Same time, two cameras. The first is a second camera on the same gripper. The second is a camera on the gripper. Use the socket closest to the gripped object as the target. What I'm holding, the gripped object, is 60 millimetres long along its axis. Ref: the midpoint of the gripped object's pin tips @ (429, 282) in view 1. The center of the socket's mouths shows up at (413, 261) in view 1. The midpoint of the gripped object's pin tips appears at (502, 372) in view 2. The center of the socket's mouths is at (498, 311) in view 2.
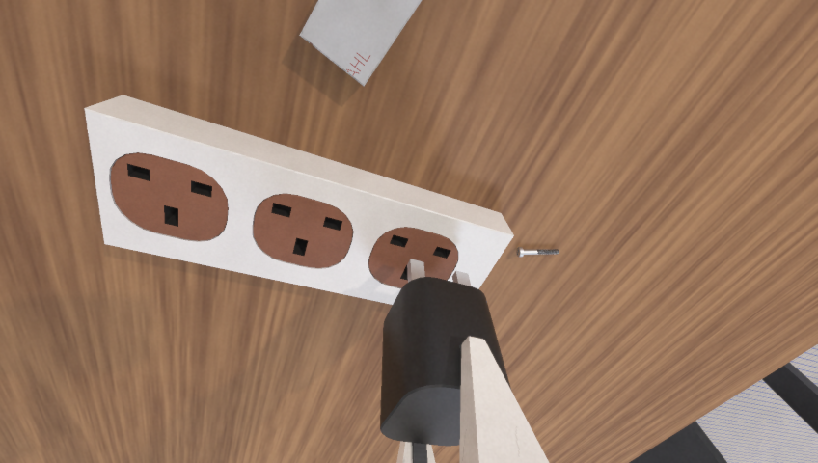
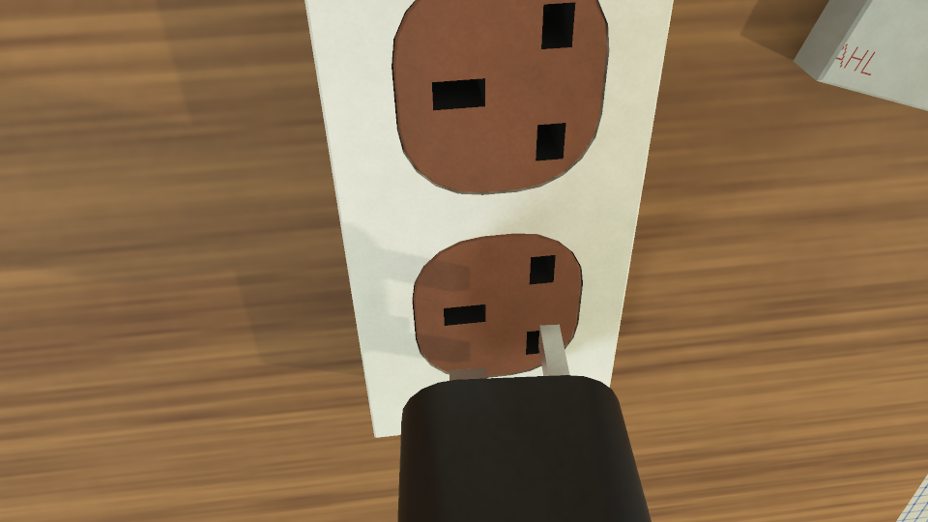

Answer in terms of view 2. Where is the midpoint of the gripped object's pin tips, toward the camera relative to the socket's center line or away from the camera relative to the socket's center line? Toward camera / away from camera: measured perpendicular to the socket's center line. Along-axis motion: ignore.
Away
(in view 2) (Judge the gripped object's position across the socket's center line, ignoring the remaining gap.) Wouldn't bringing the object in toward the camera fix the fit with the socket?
Yes
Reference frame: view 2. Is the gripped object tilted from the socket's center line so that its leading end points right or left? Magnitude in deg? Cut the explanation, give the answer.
Right, 5°
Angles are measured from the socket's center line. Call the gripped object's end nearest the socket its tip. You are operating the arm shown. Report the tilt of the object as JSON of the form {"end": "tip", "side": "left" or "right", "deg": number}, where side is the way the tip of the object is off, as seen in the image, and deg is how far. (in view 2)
{"end": "tip", "side": "right", "deg": 5}
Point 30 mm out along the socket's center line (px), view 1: (419, 308)
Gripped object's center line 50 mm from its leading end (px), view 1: (441, 388)
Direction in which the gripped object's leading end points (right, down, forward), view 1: [-0.03, -0.62, 0.78]
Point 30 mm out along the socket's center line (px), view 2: (523, 418)
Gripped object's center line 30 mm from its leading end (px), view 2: (515, 493)
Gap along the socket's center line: 11.3 mm
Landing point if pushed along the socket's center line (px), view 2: (494, 335)
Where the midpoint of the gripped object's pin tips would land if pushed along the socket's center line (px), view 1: (427, 266)
